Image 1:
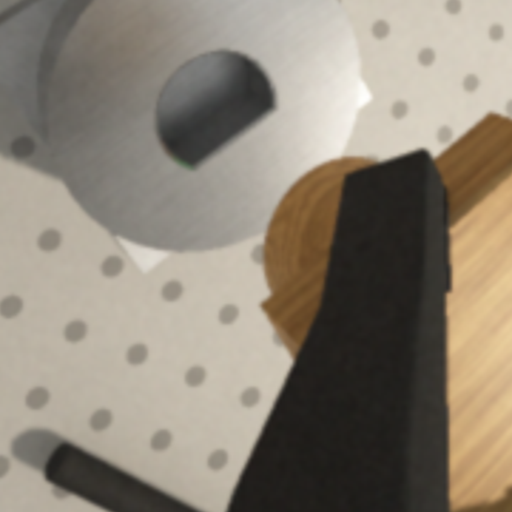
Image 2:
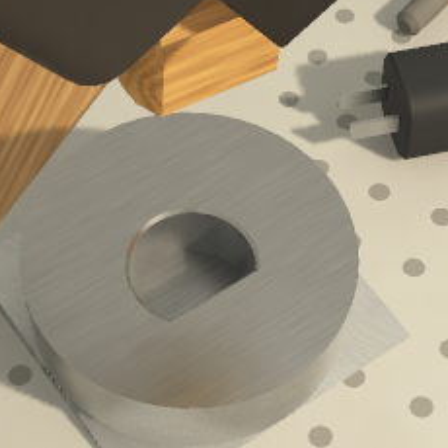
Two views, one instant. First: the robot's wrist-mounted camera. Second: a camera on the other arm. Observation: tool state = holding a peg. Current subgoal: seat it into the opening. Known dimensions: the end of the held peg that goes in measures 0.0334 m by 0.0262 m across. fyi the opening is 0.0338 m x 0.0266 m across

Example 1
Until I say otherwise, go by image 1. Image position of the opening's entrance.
(218, 111)
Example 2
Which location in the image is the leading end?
(342, 240)
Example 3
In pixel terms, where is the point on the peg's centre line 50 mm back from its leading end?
(495, 350)
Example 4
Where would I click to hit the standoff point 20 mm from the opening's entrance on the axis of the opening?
(239, 134)
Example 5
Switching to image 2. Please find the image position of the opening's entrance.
(192, 265)
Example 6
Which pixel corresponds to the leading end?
(195, 61)
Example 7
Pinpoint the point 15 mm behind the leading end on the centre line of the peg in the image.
(199, 7)
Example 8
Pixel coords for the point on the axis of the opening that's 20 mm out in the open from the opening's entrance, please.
(193, 226)
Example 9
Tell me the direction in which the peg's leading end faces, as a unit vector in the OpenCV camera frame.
[-0.11, 0.52, 0.85]
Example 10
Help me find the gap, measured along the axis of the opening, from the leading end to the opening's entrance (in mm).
86.4 mm
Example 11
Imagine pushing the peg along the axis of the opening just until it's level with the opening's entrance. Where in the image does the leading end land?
(192, 265)
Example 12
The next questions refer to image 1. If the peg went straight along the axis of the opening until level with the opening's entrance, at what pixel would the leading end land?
(217, 111)
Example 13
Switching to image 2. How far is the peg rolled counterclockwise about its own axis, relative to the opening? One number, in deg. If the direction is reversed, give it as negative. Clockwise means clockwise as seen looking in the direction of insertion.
-3
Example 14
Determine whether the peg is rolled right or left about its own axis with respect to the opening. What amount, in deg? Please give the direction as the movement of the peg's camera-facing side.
Left, 3°
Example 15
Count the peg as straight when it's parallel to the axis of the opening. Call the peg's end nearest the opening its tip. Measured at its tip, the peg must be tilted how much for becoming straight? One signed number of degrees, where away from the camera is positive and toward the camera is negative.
+6°
